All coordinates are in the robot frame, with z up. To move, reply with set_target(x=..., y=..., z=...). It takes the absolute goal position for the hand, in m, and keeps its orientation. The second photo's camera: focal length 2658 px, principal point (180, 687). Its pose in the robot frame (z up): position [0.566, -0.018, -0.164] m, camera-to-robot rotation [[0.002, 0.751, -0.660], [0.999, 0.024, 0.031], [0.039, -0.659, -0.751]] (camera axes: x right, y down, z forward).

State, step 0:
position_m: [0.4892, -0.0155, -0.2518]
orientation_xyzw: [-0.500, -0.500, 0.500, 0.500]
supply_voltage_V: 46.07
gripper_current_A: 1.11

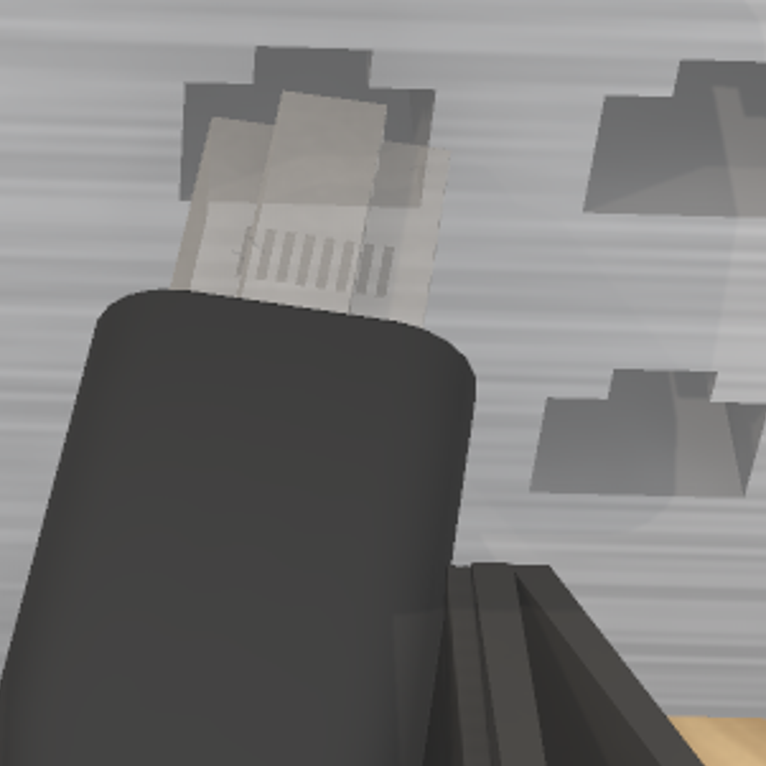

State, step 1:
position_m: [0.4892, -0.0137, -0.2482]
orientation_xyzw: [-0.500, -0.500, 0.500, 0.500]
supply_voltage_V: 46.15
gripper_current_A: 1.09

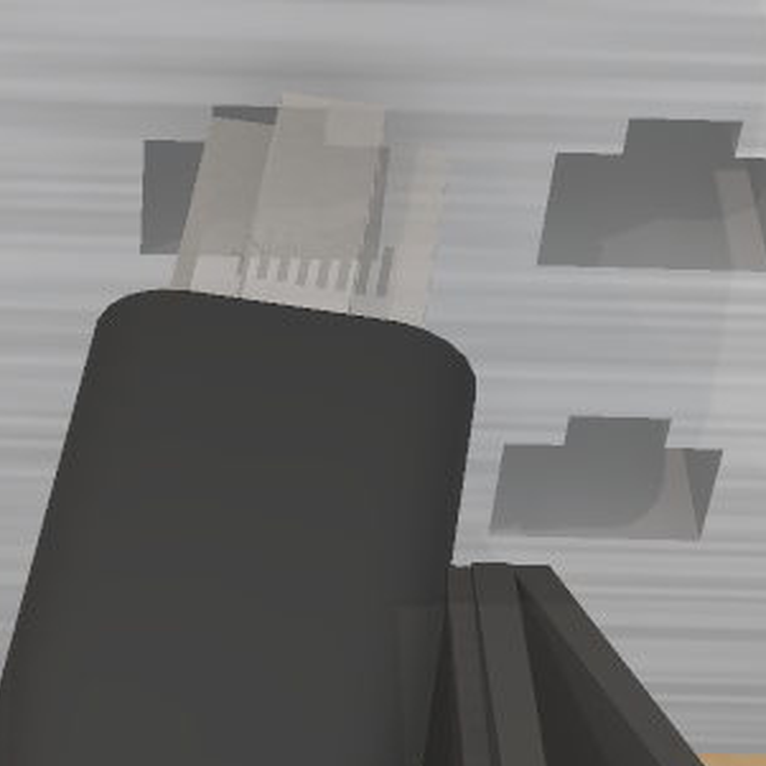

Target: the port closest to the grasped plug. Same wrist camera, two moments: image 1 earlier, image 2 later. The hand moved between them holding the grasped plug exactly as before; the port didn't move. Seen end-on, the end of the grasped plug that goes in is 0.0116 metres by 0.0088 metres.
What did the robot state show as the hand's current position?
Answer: [0.4892, -0.0137, -0.2482]
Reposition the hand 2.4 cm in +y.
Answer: set_target(x=0.4892, y=0.0103, z=-0.2482)
